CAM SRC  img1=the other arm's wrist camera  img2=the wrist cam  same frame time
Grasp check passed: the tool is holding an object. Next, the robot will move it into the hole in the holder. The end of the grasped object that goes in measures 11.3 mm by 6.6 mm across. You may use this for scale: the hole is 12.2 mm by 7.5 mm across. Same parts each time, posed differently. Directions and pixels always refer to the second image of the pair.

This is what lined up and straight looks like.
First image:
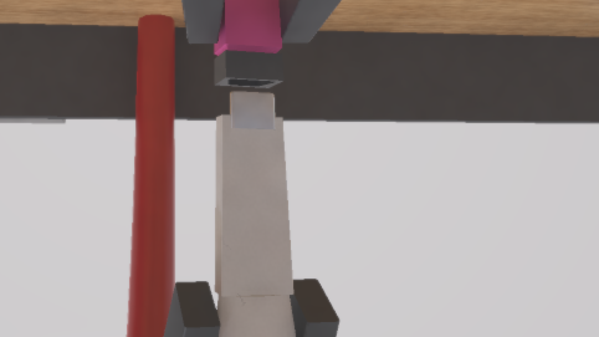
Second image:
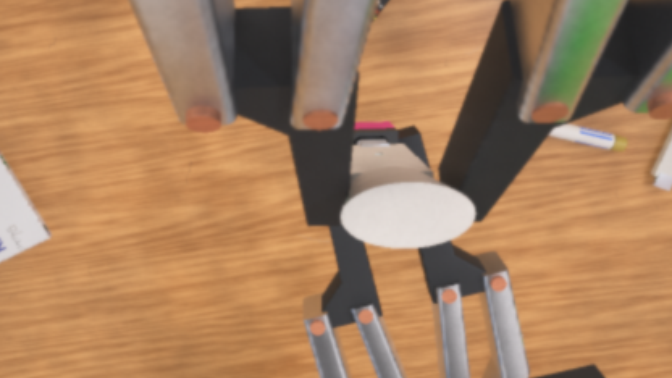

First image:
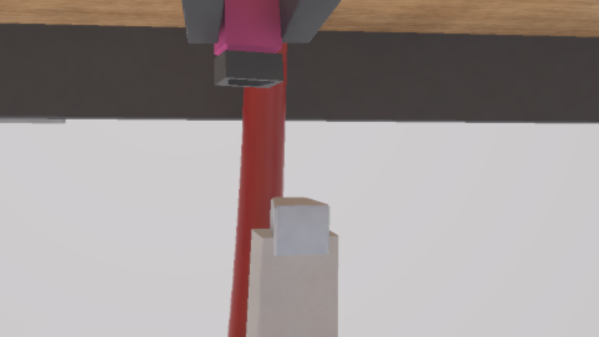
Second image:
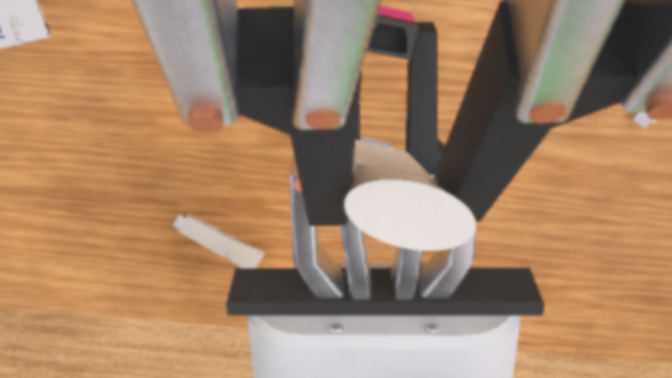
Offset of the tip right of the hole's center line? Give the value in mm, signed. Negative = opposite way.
-11
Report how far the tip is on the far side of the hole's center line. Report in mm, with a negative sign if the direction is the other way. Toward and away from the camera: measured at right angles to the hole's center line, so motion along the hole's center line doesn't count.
22
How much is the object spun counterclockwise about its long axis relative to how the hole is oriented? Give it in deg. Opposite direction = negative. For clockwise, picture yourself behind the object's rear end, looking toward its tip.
-1.8
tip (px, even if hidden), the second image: x=373, y=151
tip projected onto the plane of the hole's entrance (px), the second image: x=369, y=118
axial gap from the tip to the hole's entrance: 28 mm

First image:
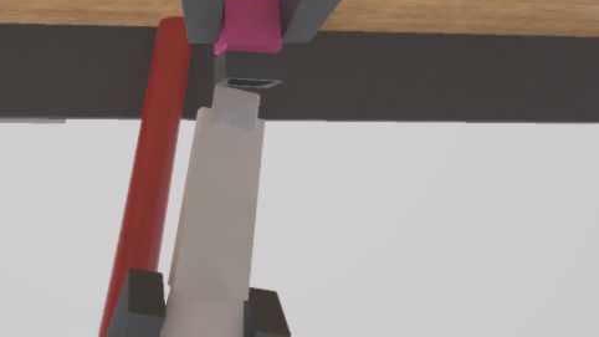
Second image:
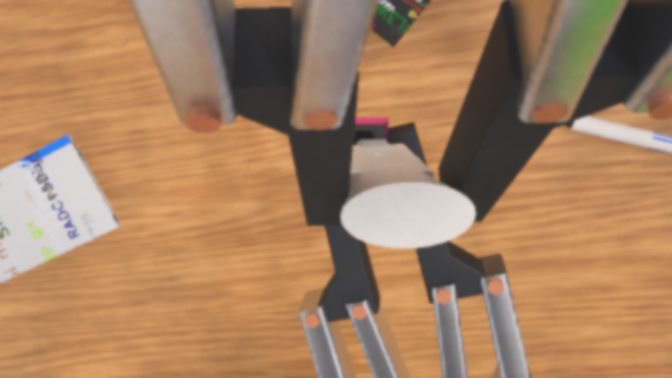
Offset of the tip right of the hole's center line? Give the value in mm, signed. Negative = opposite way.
4
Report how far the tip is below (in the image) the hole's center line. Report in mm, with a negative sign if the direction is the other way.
1
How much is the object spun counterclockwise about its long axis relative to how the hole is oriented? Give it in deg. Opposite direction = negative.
0.0
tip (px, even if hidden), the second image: x=372, y=151
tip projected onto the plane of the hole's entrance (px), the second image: x=372, y=150
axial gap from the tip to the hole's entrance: 3 mm
